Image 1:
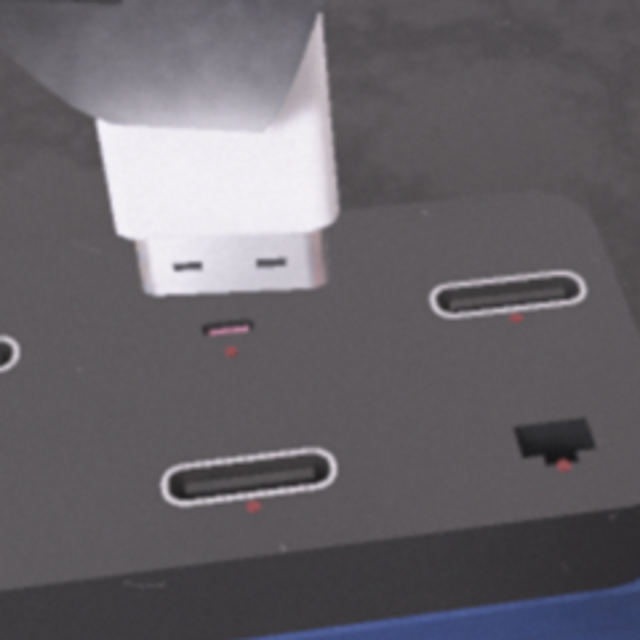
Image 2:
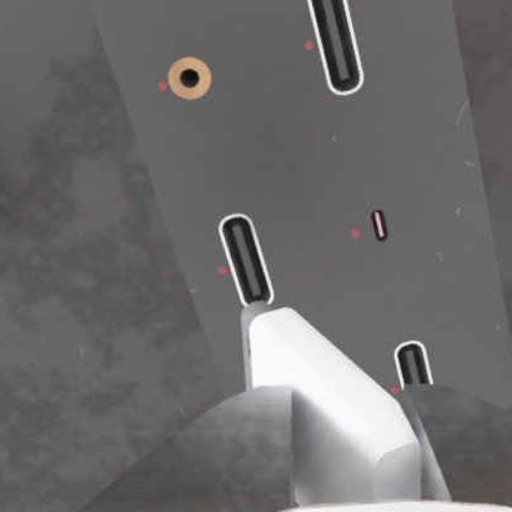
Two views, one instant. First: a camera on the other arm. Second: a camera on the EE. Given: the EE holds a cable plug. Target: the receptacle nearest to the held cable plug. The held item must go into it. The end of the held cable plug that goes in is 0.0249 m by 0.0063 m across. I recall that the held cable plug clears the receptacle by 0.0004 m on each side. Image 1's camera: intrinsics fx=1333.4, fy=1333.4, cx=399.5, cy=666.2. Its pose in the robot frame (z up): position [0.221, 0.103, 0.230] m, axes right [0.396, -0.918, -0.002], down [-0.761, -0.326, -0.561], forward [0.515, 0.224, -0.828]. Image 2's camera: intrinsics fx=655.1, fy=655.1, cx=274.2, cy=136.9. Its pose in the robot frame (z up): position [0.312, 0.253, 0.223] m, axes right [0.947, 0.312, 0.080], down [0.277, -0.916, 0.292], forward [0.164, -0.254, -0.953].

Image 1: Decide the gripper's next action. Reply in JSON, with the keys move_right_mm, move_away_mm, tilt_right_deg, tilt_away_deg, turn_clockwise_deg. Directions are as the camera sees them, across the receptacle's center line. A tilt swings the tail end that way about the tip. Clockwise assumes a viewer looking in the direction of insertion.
{"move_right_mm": -2.0, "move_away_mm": -0.4, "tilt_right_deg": 0, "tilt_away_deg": -22, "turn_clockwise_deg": -13}

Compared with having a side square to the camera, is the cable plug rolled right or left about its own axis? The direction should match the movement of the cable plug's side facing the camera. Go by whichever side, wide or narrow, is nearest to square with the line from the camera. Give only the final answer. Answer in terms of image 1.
left
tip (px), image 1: (237, 285)
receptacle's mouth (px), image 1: (249, 476)
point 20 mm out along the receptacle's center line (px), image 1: (235, 381)
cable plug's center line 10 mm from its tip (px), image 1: (226, 208)
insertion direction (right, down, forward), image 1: [0.00, 0.56, 0.83]
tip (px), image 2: (258, 359)
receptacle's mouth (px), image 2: (246, 262)
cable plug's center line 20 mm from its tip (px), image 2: (306, 415)
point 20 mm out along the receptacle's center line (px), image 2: (250, 305)
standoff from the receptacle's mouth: 37 mm
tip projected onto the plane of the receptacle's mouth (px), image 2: (250, 269)
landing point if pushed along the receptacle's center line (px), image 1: (261, 473)

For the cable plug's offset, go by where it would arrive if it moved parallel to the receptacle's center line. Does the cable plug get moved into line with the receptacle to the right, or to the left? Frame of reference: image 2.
left

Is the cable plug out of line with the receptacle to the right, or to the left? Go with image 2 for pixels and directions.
right
